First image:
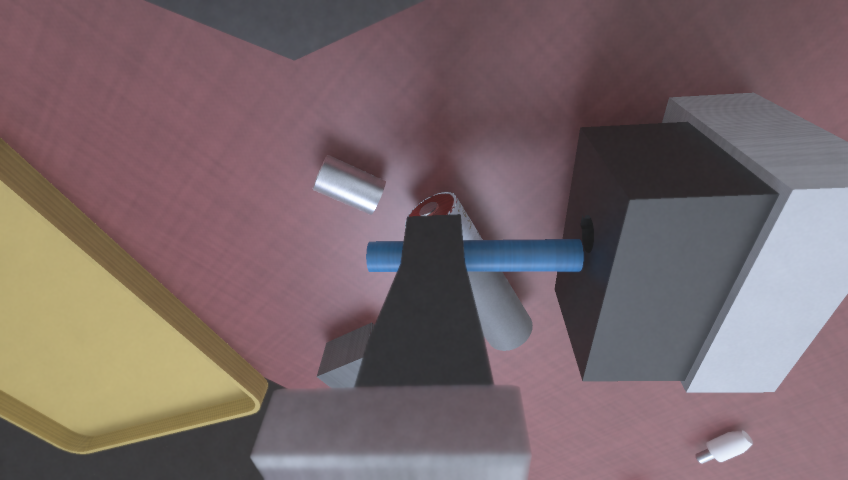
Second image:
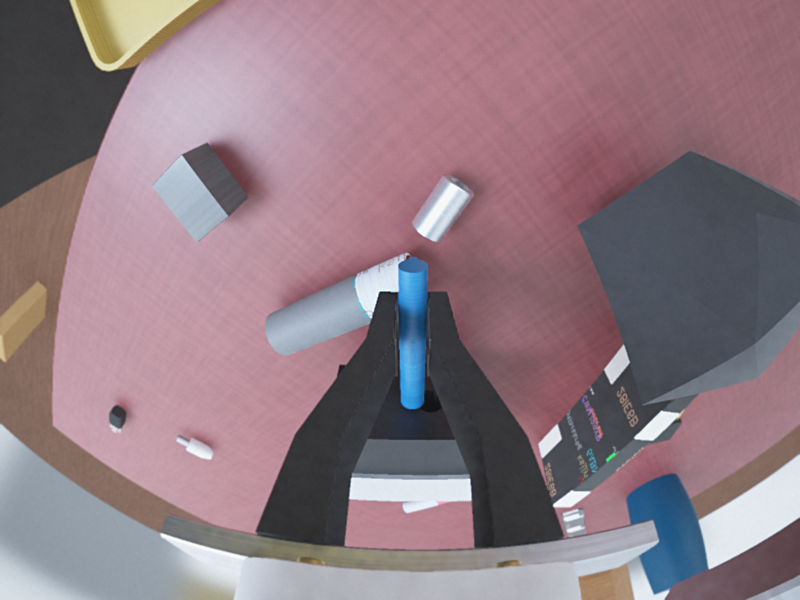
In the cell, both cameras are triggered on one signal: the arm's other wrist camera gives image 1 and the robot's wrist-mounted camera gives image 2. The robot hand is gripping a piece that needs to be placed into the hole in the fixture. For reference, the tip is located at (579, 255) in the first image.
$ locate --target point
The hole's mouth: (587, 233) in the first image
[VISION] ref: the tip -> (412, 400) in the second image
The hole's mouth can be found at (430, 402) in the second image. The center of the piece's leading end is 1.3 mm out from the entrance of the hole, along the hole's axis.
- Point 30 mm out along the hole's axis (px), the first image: (480, 237)
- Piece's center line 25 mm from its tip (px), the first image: (492, 255)
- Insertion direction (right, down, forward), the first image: [1.00, -0.03, -0.08]
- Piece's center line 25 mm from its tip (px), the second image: (412, 356)
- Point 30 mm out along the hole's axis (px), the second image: (433, 350)
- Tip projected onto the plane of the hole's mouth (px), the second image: (412, 402)
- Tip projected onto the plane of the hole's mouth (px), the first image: (583, 254)
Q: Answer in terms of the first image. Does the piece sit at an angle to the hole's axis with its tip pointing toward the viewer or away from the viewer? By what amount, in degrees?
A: 2° toward
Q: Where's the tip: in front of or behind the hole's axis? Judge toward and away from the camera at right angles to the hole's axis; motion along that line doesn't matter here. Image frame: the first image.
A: Behind
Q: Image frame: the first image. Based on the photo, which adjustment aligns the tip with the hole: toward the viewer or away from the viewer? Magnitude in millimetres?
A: 4.7 mm toward
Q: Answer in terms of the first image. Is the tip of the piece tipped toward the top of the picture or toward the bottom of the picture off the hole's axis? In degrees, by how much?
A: 1° down
